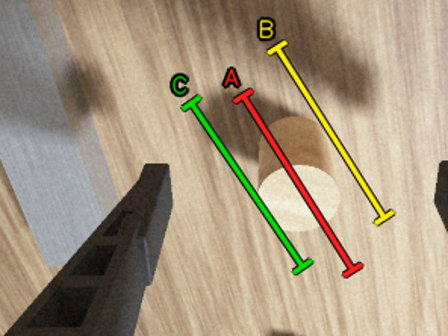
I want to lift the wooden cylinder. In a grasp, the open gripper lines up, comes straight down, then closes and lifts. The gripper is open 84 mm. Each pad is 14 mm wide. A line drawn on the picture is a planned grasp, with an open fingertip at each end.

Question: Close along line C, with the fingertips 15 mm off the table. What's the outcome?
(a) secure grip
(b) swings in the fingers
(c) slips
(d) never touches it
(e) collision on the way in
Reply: c
